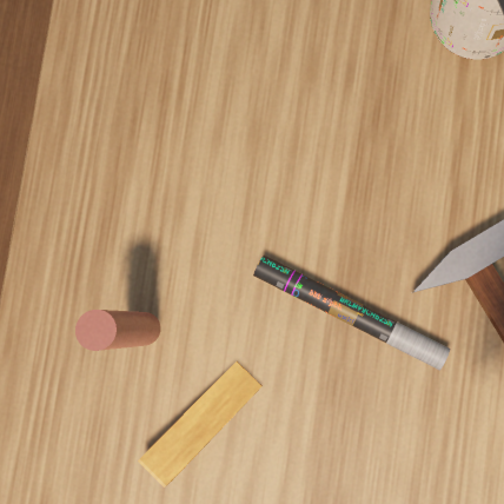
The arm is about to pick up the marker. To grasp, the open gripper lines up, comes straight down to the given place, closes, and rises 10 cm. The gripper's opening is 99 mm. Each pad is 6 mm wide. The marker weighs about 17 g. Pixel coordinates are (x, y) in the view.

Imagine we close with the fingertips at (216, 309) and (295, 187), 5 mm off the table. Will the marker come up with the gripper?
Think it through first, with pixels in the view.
Way in: clear.
Between the pads: nothing. They close 5 mm to the side of it.
Answer: No
